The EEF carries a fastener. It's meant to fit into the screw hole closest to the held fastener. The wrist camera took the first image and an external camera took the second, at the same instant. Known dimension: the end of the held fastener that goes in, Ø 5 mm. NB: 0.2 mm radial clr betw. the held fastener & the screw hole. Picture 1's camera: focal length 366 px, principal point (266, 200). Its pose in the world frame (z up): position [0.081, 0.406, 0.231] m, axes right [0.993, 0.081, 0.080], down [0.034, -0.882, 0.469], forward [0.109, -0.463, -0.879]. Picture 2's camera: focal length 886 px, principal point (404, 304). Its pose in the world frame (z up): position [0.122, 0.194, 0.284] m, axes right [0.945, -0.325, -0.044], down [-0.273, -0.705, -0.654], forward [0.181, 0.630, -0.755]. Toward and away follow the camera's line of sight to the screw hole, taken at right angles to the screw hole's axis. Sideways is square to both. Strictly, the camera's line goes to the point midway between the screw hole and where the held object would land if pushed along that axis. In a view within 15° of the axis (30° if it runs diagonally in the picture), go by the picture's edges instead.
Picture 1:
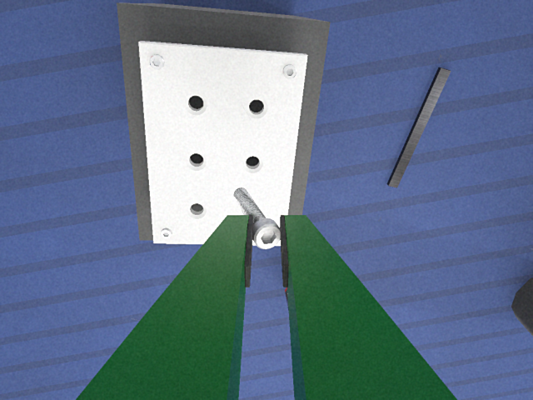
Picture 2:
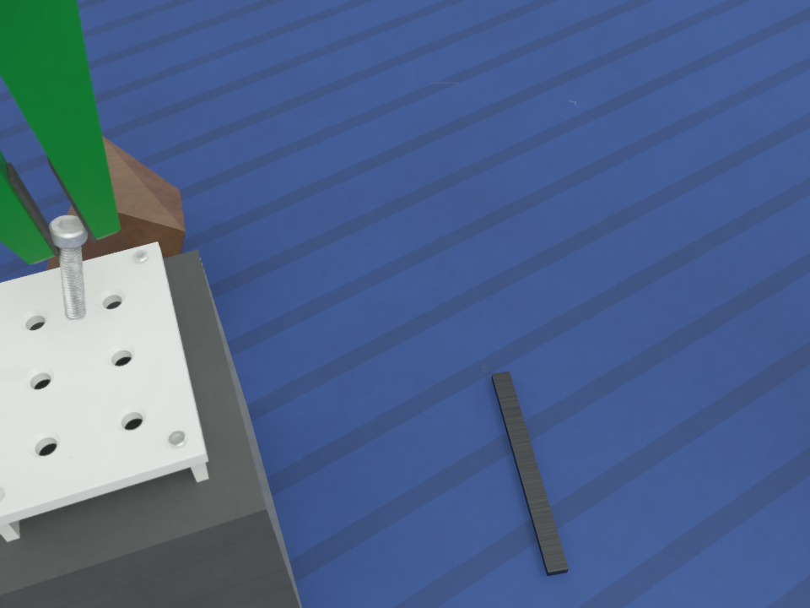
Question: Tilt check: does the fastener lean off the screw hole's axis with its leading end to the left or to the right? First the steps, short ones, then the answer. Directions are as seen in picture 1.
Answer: Leading end at (240, 193)
20 mm back along its center line: (259, 223)
If it were straight, that would be at (241, 226)
The difference has a component of 18.4 px to the right
At about 3.62 px/mm, that's 18.4 / 3.62 = 5.1 mm
Its back end leans asin(5.1 / 20) = 15° that way, so its leading end points to the left
So: Left

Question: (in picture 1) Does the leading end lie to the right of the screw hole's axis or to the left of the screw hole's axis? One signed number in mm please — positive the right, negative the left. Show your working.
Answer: Leading end at (240, 193), screw hole at (252, 163)
Gap along the axis ≈ 20.9 mm
Pushed straight in, it lands at (239, 168)
Its miss has a component of 14.0 px to the left
Scale that way ≈ 2.68 px/mm
Offset = 14.0 / 2.68 = 5.2 mm
So: -5.2

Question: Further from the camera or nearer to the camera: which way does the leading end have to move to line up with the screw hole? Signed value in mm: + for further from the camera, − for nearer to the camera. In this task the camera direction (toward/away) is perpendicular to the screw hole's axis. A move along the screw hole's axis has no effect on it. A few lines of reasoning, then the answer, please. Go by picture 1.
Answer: Picture 1: leading end at (240, 193), screw hole at (252, 163)
Picture 2: leading end at (75, 314), screw hole at (120, 355)
Let g be the gap along the axis, d the offset away from picture 1's camera, and s the offset to the right in picture 1
s ≈ -5.2 mm
In picture 1 it looks 9.1 mm out along the axis: 0.38 g + 0.92 d + 0.05 s = 9.1
In picture 2 it looks 13.2 mm out along the axis: 0.67 g - 0.74 d - 0.05 s = 13.2
Solving: g = 21.0 mm, d = 1.5 mm
So: -1.5

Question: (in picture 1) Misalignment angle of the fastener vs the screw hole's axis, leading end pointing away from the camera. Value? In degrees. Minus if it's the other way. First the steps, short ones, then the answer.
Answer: Leading end at (240, 193)
20 mm back along its center line: (259, 223)
If it were straight, that would be at (241, 226)
The difference has a component of 0.3 px nearer to the camera
At about 3.07 px/mm, that's 0.3 / 3.07 = 0.1 mm
Its back end leans asin(0.1 / 20) = 0° that way
So: 0
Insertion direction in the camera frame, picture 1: [-0.08, -0.47, 0.88]
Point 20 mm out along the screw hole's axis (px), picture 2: (96, 305)
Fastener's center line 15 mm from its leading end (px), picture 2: (71, 267)
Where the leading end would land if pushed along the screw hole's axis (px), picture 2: (102, 366)

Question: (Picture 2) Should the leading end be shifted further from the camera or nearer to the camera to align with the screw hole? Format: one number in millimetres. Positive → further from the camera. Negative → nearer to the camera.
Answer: 1.0

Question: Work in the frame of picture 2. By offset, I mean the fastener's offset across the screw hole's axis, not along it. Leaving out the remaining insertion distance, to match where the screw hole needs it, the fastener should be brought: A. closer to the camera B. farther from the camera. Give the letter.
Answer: B

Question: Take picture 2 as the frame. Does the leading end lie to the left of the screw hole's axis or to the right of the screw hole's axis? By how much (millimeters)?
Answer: Left, 5.3 mm

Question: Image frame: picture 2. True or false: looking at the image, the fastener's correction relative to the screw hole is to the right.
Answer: True

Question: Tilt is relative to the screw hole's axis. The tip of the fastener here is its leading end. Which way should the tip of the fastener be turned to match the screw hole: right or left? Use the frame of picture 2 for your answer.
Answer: Right

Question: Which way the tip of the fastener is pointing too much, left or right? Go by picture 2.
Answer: It points too much to the left.
